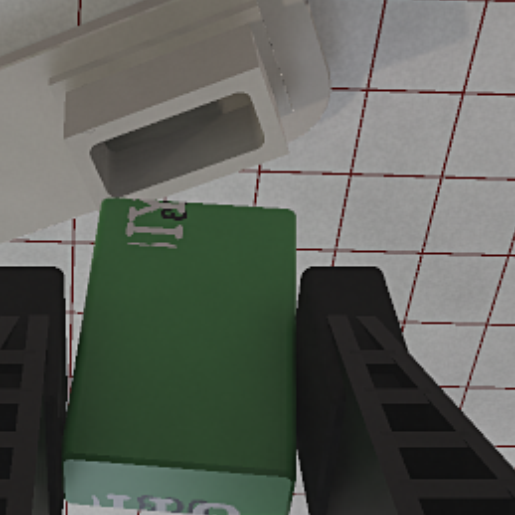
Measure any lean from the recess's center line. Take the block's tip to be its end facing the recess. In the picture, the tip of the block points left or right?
right

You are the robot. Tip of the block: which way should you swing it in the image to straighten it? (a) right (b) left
b

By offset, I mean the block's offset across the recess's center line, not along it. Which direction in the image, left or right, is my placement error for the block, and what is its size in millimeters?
Right, 1.4 mm

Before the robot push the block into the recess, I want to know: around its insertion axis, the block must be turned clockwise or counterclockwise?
Counterclockwise

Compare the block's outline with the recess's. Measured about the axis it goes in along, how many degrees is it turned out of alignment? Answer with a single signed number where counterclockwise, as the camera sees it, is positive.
-22.2 degrees

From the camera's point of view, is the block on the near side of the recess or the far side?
The near side.

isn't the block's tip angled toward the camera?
yes

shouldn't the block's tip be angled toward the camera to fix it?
no
